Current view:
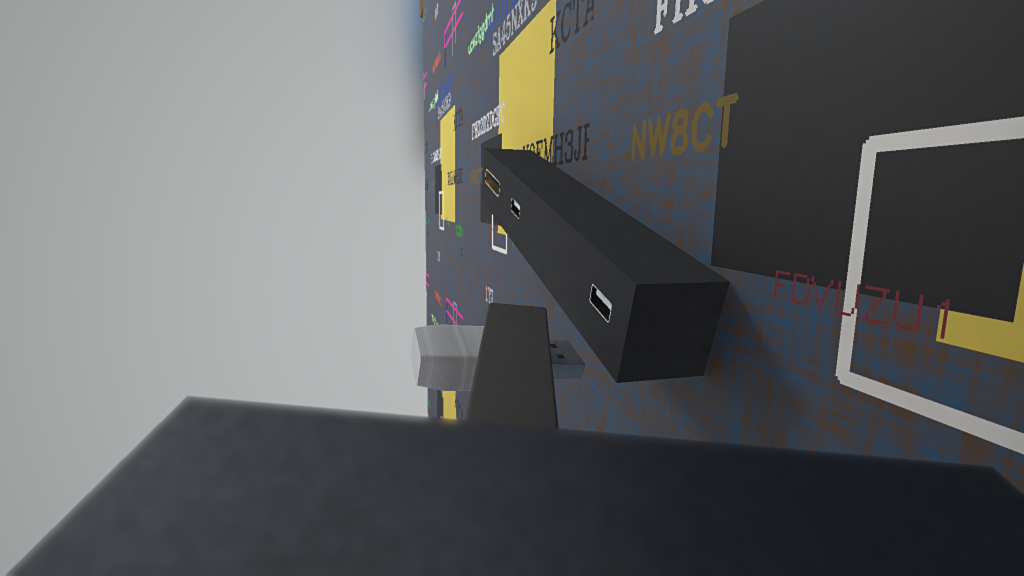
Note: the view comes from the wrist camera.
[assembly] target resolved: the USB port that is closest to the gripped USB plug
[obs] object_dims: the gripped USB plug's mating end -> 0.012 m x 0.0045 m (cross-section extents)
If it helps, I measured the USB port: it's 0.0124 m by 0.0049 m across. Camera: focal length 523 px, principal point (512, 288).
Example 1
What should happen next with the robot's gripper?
Tilt the gripped USB plug's tail end 5° down in the image and 4° away from the camera, pivoting on its tip. Move the gripped USB plug 14.3 mm up in the image and 3.5 mm towards the camera. Then push it straight in.
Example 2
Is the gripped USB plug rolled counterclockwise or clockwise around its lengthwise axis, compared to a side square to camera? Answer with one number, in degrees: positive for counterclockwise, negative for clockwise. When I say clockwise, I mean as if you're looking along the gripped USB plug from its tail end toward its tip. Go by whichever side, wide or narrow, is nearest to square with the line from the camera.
-31
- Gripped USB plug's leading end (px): (575, 359)
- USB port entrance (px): (600, 302)
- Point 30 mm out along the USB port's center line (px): (488, 307)
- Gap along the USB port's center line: 6.7 mm
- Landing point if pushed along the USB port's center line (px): (598, 357)
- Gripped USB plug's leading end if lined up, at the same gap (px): (576, 303)
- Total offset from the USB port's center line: 14.8 mm
